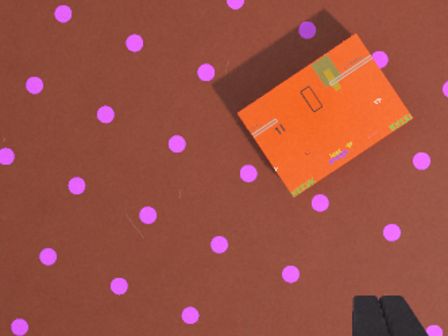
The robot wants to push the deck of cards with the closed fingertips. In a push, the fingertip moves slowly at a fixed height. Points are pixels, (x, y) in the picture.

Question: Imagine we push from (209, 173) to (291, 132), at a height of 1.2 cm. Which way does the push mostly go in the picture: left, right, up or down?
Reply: right

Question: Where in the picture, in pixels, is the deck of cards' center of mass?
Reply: (324, 114)

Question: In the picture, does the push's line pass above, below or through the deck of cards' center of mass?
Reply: Through it

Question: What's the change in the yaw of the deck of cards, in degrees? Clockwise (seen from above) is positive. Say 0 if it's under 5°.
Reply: 0
